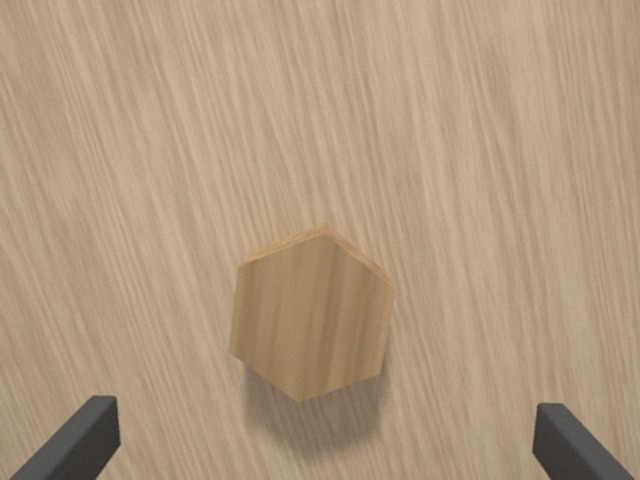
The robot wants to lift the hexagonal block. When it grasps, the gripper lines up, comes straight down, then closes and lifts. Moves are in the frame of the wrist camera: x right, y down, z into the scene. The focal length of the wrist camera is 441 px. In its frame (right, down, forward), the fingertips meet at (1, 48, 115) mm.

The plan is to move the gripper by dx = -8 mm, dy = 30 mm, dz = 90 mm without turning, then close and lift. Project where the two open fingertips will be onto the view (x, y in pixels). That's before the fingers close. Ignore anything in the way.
(190, 405) and (422, 409)

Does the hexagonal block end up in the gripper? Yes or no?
No
